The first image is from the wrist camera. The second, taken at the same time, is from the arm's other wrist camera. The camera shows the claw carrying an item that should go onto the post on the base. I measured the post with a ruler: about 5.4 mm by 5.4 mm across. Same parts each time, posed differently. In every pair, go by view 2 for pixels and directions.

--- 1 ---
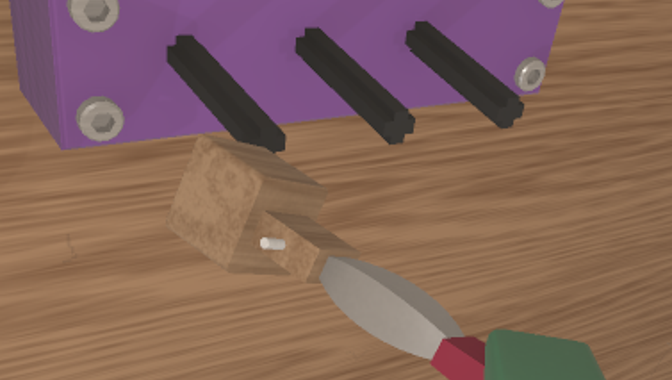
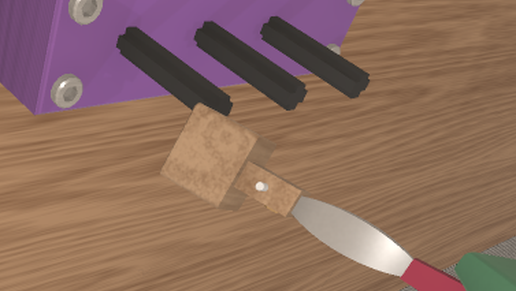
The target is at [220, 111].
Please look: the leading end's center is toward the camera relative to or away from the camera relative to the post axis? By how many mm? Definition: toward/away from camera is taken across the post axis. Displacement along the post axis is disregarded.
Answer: Toward, 6 mm

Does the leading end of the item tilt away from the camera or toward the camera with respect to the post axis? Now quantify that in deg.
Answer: Toward, 13.5 degrees

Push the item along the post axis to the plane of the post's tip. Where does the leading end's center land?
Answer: [180, 135]

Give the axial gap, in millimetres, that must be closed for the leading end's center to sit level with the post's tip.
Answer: 2 mm

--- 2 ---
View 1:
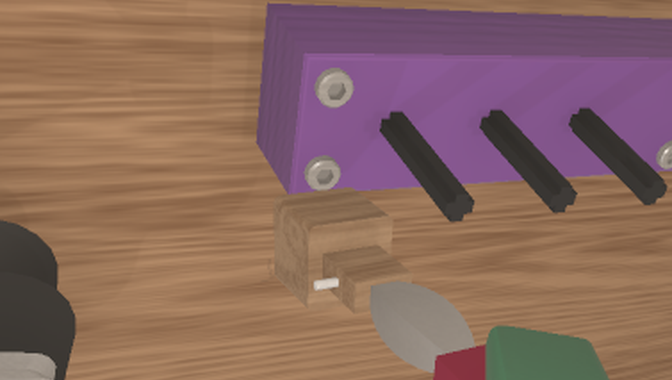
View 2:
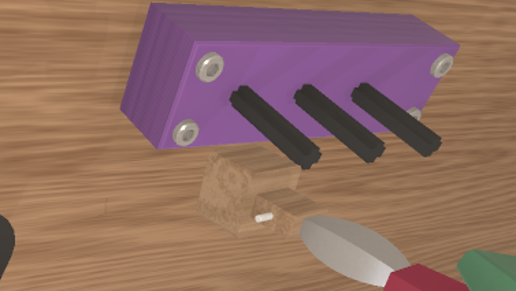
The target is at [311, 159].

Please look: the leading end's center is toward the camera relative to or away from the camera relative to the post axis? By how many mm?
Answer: Toward, 24 mm

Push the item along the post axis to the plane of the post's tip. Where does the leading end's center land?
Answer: [215, 167]

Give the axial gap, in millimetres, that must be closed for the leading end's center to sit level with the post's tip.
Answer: 4 mm

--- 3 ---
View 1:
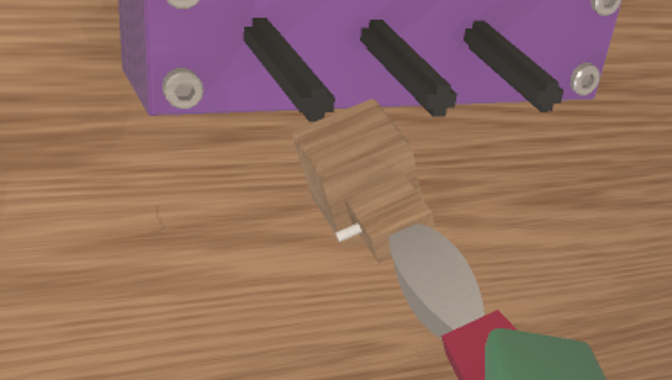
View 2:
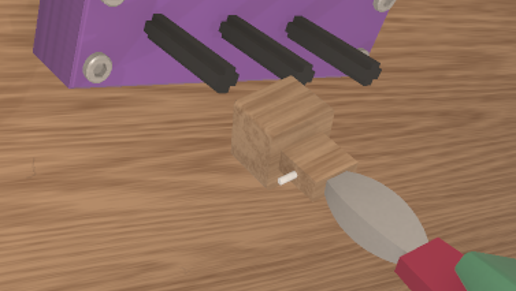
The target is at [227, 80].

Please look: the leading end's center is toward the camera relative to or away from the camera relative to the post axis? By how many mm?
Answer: 0 mm

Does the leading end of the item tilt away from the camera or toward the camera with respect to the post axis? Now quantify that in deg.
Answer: Toward, 1.4 degrees

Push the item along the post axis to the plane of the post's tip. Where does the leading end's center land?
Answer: [222, 86]

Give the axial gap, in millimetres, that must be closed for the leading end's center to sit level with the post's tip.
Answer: 12 mm

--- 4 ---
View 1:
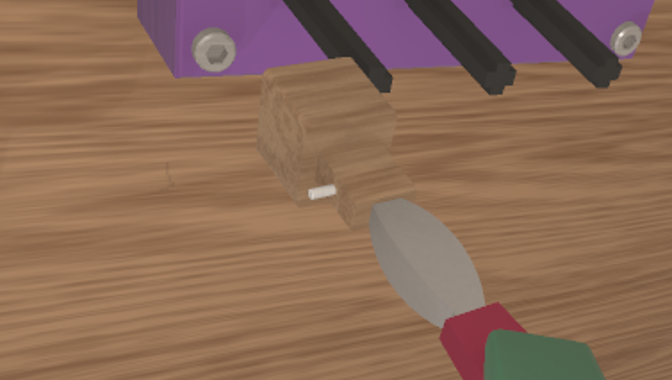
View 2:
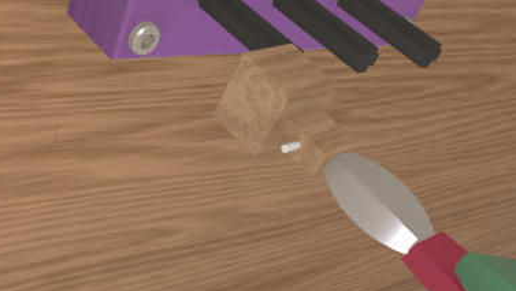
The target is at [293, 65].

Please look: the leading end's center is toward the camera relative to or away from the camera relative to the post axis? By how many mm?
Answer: Toward, 10 mm

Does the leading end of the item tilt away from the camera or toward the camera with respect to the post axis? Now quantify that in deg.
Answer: Toward, 7.3 degrees

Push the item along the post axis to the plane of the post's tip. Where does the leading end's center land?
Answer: [246, 74]

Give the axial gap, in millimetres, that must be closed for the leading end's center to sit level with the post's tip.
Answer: 2 mm

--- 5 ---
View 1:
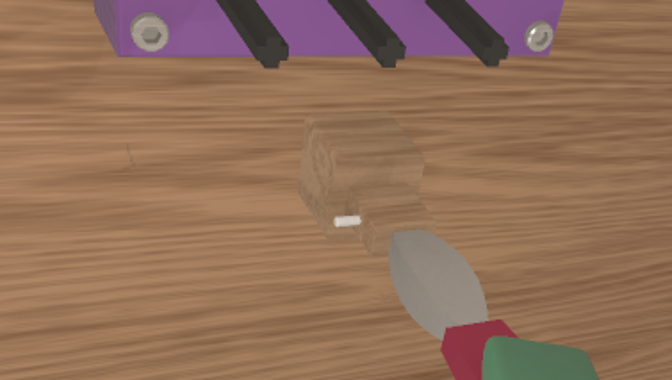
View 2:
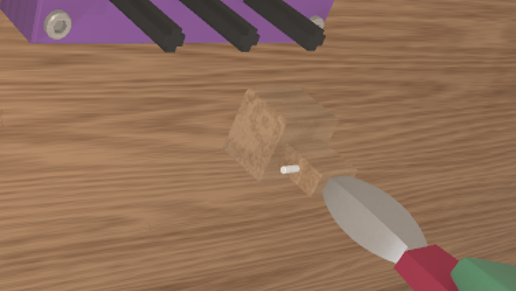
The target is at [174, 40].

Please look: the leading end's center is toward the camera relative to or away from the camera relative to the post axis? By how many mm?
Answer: 0 mm

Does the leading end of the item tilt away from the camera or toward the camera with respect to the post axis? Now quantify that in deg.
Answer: 0.0 degrees

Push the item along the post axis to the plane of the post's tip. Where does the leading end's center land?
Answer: [174, 40]

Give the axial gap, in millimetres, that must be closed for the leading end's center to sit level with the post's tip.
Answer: 31 mm
